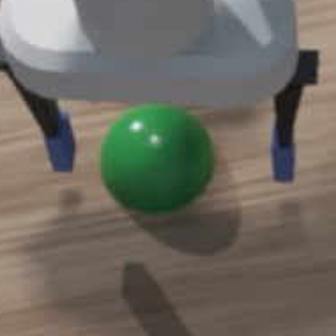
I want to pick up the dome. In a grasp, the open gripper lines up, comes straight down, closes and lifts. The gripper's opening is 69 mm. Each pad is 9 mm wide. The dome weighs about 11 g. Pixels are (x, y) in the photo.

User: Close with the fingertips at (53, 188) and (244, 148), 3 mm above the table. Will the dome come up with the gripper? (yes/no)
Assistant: yes
